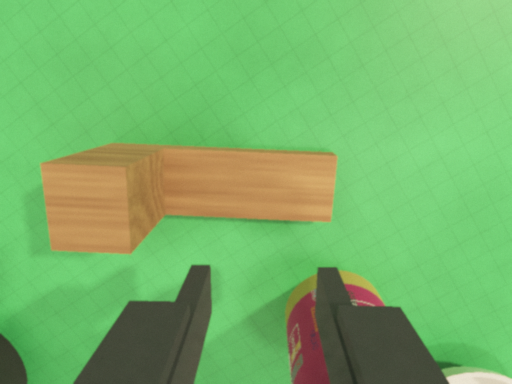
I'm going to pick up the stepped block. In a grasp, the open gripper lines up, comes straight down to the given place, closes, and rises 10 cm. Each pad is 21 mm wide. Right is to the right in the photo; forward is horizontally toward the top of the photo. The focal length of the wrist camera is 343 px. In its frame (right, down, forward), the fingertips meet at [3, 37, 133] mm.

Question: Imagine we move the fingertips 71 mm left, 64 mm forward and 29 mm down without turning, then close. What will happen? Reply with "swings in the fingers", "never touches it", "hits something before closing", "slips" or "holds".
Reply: never touches it

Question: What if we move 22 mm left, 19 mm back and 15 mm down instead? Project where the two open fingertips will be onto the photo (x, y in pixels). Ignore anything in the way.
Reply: [169, 306] and [258, 308]

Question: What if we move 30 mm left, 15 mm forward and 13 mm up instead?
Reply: [119, 265] and [235, 268]

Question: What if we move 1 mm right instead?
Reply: [214, 286] and [317, 288]

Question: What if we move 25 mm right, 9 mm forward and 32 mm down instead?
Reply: [273, 235] and [359, 236]

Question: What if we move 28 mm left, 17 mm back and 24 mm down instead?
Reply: [162, 291] and [247, 293]

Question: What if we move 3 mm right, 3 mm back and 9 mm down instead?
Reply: [221, 280] and [318, 282]

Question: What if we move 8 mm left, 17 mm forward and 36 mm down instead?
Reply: [205, 214] and [288, 215]
